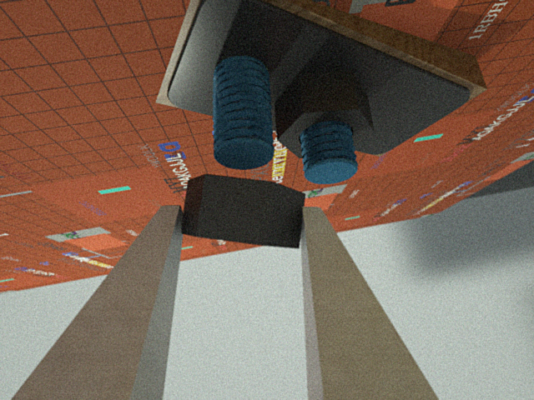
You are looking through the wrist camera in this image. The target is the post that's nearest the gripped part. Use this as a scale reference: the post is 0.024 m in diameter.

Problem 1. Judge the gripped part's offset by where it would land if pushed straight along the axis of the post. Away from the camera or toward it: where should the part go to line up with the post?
Toward it
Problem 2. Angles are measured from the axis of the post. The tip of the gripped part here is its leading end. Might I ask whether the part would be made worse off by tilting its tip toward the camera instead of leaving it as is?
Yes
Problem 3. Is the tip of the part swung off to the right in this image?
Yes.
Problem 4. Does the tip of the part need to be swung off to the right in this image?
No.
